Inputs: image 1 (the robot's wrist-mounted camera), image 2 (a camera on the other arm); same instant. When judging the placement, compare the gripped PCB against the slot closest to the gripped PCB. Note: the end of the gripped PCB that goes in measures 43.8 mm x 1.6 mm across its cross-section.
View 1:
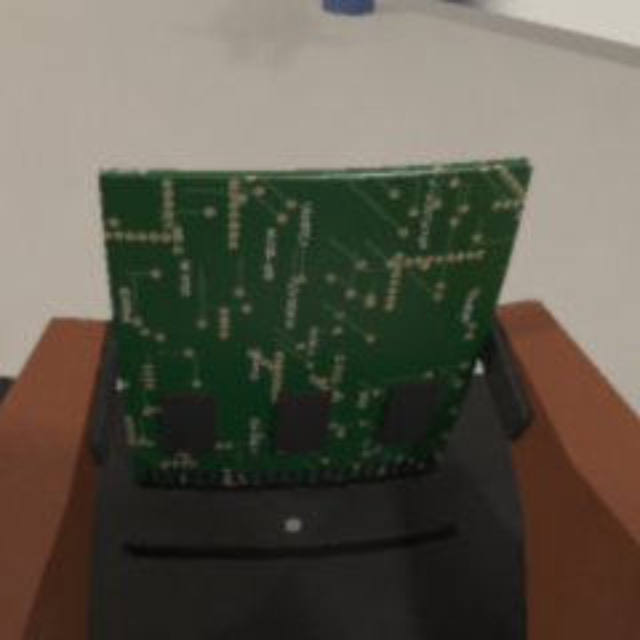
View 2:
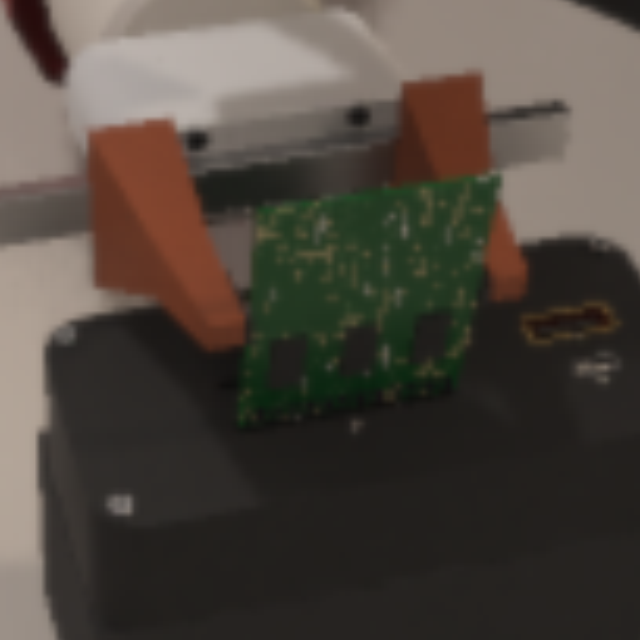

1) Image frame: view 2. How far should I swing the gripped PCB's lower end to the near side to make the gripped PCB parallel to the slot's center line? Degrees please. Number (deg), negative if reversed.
0
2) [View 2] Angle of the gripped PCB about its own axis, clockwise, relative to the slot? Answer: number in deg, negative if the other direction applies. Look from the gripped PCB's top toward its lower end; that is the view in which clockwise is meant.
0
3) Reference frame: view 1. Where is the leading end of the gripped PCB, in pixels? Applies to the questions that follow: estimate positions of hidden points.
(290, 478)
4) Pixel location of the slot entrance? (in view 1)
(289, 483)
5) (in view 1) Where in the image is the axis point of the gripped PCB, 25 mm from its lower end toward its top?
(306, 370)
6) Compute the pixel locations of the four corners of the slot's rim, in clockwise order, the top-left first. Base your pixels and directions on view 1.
(136, 476), (433, 463), (436, 473), (134, 486)
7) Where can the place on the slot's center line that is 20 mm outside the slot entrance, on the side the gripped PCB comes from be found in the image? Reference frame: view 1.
(302, 403)
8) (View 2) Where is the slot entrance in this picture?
(347, 409)
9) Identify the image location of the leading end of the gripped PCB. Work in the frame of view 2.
(348, 404)
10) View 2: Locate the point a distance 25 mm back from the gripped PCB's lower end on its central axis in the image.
(362, 310)
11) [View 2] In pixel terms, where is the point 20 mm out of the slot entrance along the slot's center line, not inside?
(358, 335)
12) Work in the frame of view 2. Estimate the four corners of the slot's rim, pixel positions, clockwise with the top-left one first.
(236, 425), (453, 386), (457, 393), (239, 433)
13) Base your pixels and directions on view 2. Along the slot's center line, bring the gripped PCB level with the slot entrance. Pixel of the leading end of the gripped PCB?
(347, 409)
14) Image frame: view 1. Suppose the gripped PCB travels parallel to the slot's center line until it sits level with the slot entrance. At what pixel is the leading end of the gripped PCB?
(289, 483)
